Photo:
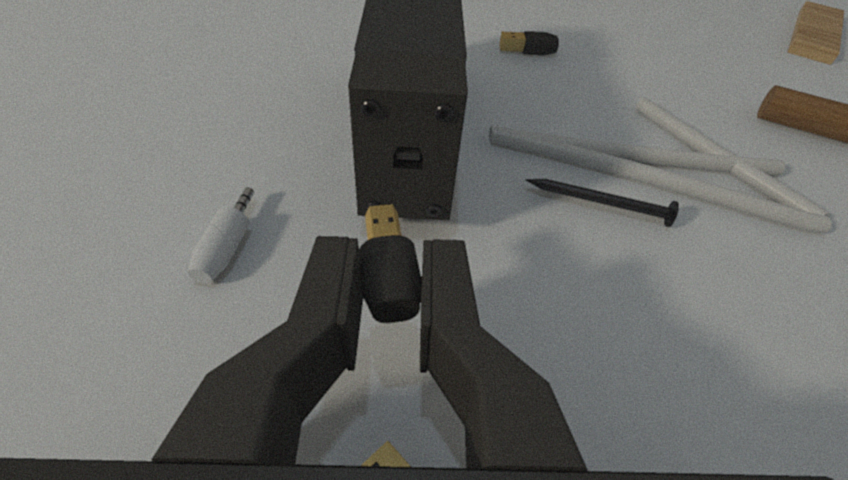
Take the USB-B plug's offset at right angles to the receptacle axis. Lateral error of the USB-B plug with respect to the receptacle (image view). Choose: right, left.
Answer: Left
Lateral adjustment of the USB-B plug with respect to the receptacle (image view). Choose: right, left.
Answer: Right
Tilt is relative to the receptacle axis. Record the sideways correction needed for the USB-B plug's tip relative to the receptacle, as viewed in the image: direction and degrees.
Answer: Right, 10°
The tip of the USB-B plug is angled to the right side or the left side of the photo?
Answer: It is angled to the left side.
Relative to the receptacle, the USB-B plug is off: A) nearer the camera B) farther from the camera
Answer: B
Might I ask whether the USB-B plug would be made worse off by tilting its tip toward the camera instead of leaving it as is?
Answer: No
